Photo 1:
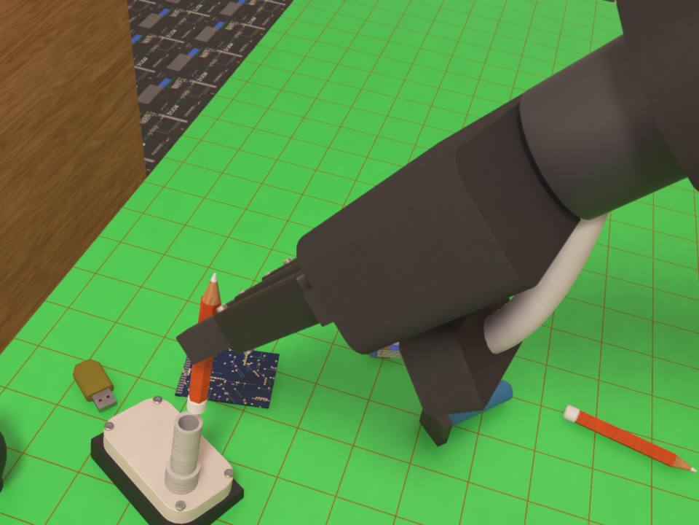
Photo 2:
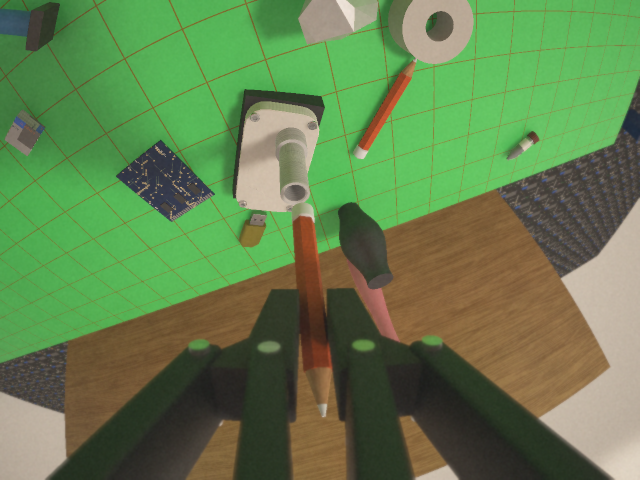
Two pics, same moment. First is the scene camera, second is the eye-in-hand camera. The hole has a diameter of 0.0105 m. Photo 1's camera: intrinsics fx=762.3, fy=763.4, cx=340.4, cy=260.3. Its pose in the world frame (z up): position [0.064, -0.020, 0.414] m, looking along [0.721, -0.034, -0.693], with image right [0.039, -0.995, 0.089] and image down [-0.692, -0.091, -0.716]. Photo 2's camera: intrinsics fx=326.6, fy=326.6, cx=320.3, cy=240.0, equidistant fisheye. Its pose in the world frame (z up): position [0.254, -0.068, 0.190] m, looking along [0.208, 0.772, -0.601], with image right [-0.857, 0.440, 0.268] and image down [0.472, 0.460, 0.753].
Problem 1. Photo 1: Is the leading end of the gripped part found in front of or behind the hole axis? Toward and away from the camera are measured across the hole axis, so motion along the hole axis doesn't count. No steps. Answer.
In front

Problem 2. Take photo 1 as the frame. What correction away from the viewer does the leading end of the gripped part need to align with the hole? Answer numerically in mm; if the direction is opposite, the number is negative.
+4.6

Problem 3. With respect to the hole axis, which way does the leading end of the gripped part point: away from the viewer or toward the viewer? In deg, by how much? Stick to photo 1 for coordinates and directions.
Toward, 1°

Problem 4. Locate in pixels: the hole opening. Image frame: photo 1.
(188, 421)

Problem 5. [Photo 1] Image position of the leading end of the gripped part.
(196, 408)

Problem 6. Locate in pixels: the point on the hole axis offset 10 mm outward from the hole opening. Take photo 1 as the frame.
(190, 408)

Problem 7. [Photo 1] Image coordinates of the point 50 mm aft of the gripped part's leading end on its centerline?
(206, 335)

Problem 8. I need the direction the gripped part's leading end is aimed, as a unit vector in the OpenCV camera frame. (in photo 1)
[-0.20, 0.78, 0.59]

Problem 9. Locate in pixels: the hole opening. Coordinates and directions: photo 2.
(295, 194)

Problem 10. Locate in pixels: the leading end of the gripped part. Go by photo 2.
(302, 209)

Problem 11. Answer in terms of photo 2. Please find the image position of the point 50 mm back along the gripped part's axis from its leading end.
(312, 310)

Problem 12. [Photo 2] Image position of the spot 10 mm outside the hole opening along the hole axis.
(296, 208)

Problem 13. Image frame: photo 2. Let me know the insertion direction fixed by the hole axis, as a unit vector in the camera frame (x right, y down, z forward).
[-0.11, -0.75, 0.65]

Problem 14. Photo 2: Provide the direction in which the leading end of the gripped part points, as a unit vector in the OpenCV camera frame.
[-0.10, -0.75, 0.65]

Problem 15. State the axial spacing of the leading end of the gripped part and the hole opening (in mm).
16.0 mm

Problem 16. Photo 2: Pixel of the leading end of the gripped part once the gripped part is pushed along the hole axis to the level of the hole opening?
(299, 186)

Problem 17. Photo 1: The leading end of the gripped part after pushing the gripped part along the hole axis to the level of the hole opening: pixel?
(193, 429)

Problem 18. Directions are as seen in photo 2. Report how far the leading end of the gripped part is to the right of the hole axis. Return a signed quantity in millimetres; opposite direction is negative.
+2.6
